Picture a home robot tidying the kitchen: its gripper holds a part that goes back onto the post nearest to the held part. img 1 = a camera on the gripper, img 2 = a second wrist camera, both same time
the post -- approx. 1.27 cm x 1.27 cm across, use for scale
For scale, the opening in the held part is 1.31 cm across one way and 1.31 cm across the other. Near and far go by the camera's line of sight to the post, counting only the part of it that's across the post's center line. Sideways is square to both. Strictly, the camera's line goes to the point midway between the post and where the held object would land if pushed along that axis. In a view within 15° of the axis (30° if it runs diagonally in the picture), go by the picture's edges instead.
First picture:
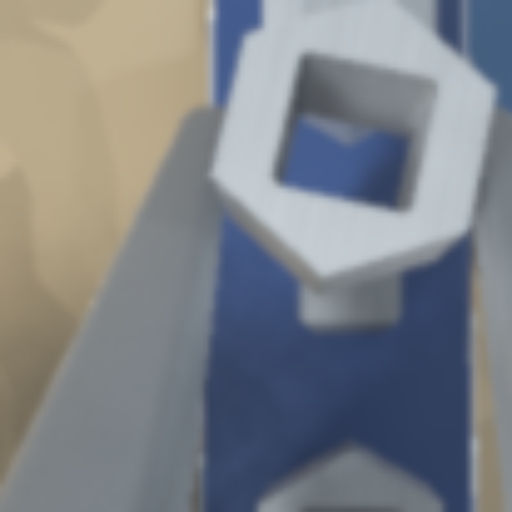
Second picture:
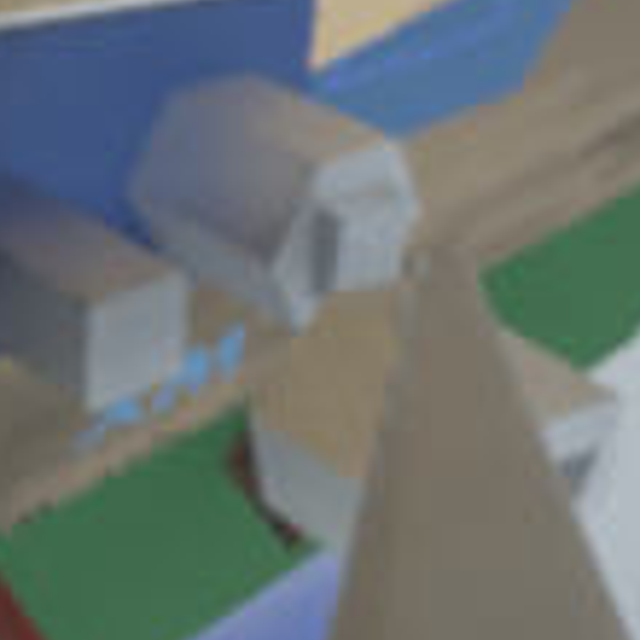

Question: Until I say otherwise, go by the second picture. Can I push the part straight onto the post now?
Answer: No. Turn the part 12° counterclockwise, as seen from its back end. Move the part 6.4 mm toward the bottom of the picture and 6.2 mm to the near side. Then slide it straight on.
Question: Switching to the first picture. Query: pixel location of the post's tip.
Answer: (350, 272)
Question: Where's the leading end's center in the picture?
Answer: (343, 180)
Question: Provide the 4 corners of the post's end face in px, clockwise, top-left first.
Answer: (301, 224), (399, 224), (400, 322), (300, 322)
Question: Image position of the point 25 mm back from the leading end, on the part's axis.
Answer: (354, 133)
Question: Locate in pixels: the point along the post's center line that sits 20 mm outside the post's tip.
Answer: (350, 257)
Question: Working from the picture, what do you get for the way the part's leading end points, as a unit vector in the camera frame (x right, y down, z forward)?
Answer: [-0.05, 0.18, 0.98]
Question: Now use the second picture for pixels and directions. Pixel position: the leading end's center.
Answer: (338, 387)
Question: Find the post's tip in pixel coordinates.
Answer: (138, 341)
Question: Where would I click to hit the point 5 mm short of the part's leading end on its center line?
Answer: (375, 410)
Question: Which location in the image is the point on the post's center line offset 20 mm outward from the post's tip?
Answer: (278, 427)
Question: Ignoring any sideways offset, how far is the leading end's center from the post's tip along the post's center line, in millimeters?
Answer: 19.6 mm
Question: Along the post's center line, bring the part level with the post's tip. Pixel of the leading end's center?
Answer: (204, 309)
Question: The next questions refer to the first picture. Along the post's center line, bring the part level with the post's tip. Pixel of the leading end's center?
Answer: (344, 205)
